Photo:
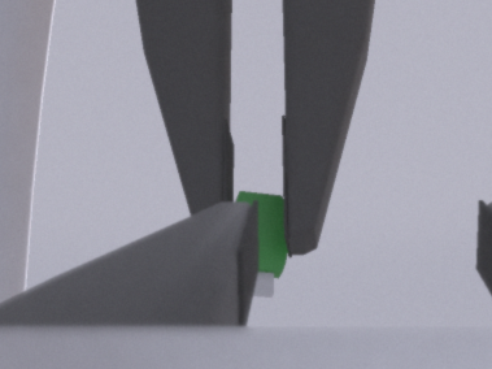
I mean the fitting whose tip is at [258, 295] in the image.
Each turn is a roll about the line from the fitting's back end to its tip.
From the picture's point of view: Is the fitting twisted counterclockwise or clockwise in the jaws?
clockwise
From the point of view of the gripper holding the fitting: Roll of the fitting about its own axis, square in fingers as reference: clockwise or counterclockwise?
counterclockwise
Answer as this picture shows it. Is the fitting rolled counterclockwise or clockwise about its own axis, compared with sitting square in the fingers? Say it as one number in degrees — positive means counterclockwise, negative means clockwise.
-19
